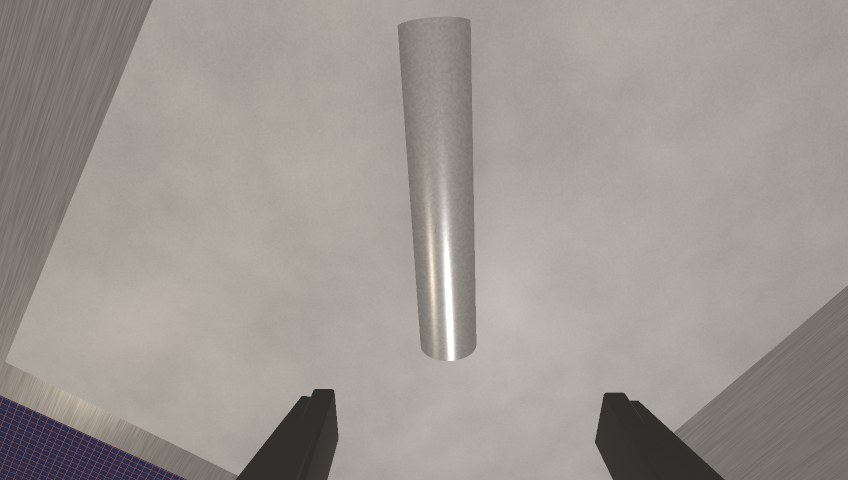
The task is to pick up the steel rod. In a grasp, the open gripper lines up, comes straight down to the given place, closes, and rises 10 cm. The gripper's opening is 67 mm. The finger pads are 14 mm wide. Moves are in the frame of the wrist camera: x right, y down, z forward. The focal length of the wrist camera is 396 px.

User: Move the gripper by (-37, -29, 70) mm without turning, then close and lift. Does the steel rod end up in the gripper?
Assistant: No.
